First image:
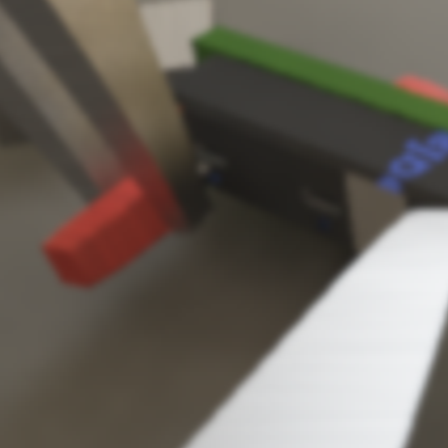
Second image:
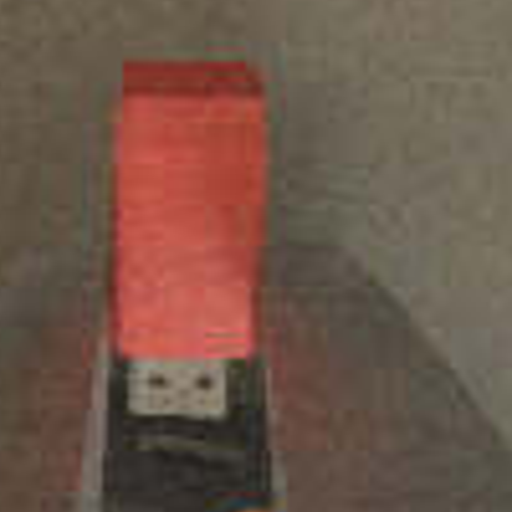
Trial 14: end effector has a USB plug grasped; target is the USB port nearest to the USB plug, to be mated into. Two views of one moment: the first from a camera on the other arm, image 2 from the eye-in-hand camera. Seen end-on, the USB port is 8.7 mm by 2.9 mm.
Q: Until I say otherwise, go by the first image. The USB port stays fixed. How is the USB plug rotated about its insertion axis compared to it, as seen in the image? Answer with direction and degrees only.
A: counterclockwise 17 degrees
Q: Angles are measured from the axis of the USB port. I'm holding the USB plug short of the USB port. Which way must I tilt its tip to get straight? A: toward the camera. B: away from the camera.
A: B
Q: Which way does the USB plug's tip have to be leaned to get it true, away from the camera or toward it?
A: Away
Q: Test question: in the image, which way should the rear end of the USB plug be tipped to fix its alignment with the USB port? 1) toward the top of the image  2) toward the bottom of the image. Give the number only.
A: 1
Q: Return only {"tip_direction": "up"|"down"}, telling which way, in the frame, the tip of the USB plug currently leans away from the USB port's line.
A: {"tip_direction": "up"}
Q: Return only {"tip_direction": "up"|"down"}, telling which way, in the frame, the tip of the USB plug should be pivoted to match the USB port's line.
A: {"tip_direction": "down"}
